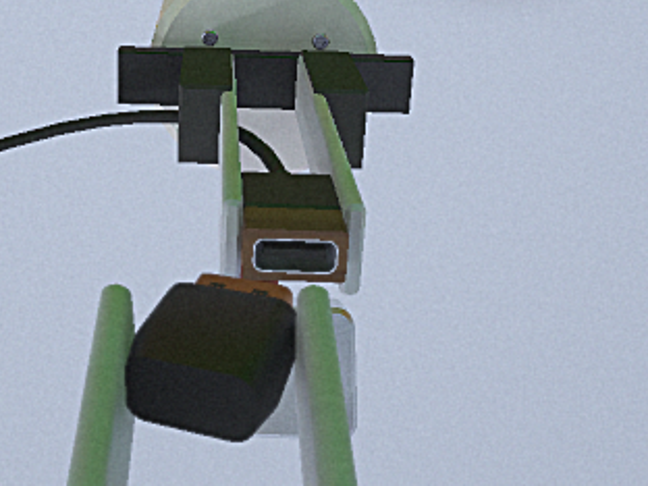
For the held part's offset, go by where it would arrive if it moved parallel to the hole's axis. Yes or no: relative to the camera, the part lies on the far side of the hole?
No
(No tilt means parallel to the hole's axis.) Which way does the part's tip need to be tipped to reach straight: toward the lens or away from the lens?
Toward the lens, by 9°.
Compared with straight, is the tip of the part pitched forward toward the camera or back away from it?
The tip is pitched back away from the camera.
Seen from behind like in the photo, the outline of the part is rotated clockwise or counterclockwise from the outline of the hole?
counterclockwise
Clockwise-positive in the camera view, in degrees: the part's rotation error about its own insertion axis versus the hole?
-3°
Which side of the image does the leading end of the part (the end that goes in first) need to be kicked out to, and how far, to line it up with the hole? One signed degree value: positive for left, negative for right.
16°
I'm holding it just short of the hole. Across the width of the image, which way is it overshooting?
To the left.
